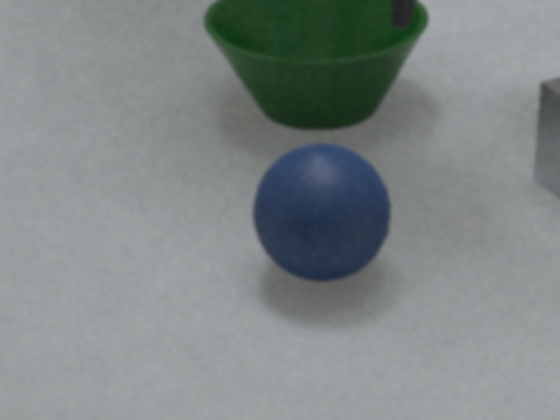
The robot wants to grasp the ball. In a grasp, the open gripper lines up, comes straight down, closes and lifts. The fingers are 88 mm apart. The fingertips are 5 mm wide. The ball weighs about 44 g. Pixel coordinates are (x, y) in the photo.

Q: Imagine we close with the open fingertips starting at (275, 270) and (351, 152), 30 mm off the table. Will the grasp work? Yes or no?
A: Yes
